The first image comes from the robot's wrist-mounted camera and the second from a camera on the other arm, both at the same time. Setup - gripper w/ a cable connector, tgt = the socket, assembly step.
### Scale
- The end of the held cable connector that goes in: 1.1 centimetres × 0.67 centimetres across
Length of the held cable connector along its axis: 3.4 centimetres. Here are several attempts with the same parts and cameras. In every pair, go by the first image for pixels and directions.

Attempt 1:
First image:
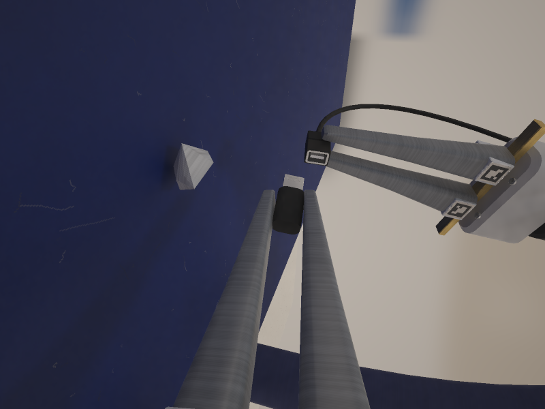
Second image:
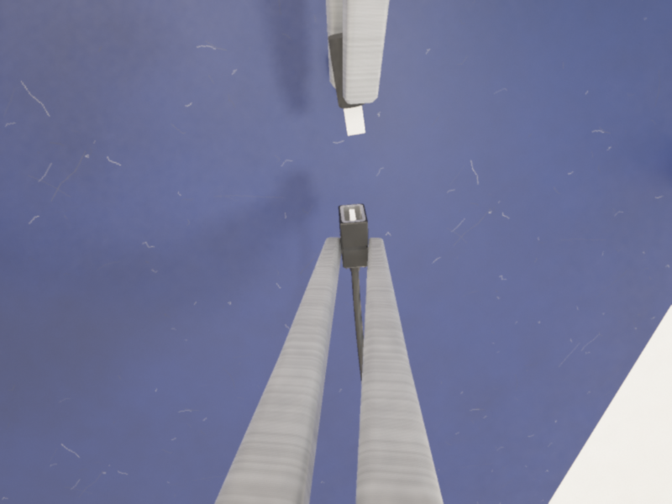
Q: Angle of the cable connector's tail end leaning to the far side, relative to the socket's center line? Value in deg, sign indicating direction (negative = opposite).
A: 6
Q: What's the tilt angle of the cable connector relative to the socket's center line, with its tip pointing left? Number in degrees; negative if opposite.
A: -2
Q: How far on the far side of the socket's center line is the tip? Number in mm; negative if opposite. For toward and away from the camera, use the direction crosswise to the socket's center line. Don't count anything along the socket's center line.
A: -5.2
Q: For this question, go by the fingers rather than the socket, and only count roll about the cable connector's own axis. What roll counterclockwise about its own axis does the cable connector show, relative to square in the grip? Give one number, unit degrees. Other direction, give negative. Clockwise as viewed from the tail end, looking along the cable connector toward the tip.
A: -13
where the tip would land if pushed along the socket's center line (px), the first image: x=296, y=149

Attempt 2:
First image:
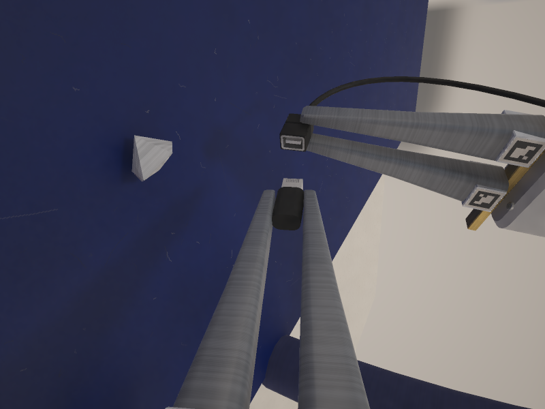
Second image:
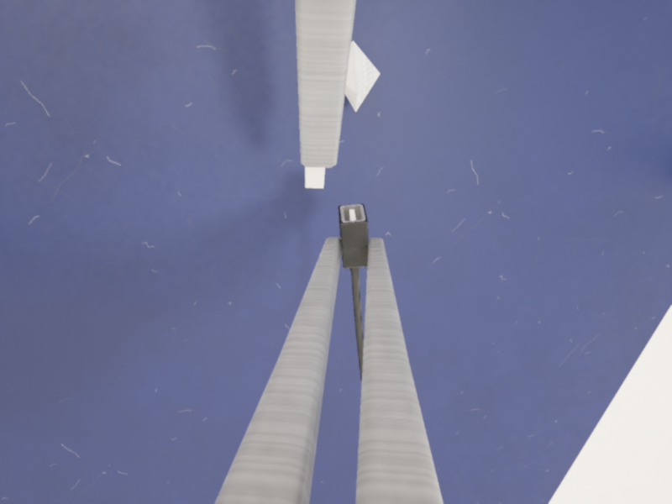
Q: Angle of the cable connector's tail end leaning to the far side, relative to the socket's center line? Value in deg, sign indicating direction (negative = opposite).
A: -10
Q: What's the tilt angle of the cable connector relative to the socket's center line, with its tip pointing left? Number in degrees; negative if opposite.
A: 5
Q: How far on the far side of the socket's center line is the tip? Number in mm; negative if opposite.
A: 12.1
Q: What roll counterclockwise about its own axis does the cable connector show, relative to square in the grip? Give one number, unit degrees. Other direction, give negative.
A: 0
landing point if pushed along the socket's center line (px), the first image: x=300, y=163

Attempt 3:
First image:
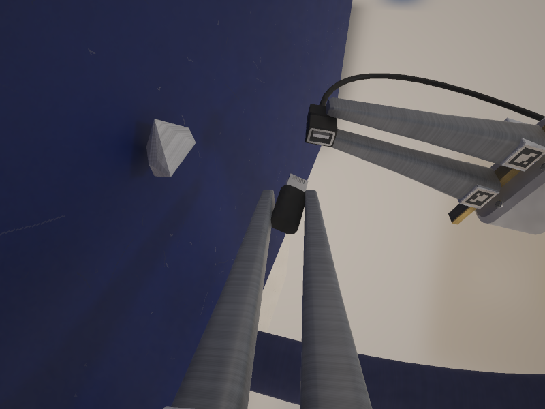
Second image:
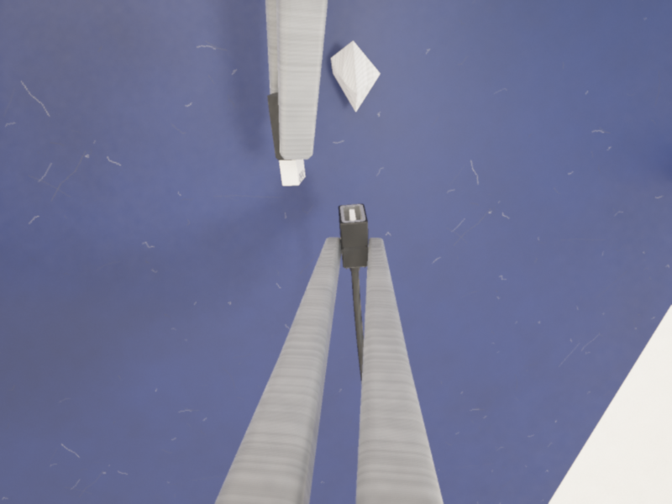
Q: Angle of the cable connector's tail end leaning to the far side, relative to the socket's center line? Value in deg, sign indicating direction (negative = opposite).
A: -1
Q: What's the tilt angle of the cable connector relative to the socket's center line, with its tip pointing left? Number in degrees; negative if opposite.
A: -8
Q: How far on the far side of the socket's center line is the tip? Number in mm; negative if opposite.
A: 21.2
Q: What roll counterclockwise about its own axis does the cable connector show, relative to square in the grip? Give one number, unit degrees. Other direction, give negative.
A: -24
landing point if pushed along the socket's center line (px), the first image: x=298, y=166
